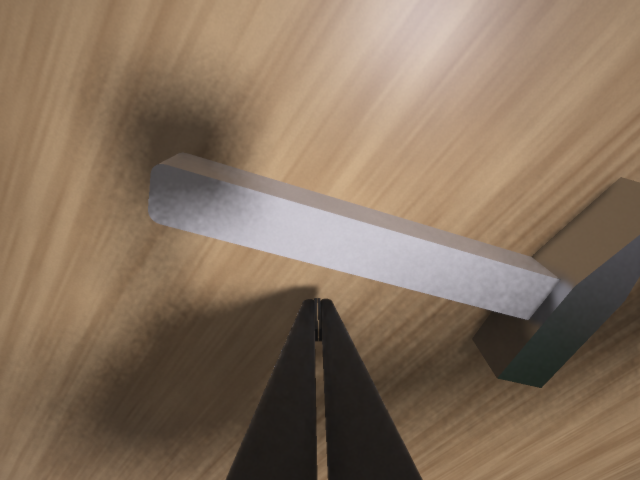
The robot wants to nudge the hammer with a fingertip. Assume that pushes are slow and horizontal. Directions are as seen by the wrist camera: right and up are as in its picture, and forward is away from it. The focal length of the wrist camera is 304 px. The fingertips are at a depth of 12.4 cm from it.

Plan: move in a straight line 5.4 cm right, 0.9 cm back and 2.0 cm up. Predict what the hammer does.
It slides, and turns clockwise by about 20° (seen from above).
